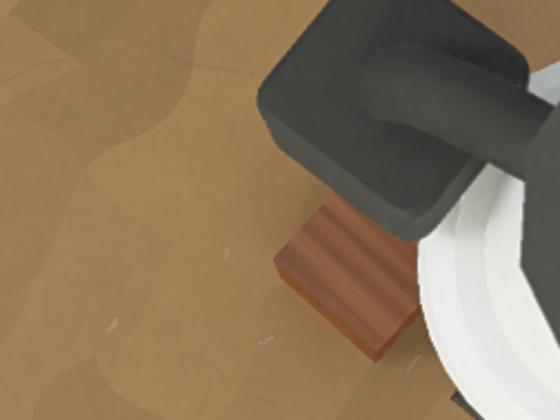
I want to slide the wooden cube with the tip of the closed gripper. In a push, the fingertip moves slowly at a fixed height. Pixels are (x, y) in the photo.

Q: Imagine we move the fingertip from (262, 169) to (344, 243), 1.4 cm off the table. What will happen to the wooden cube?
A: It slides along with almost no turn.
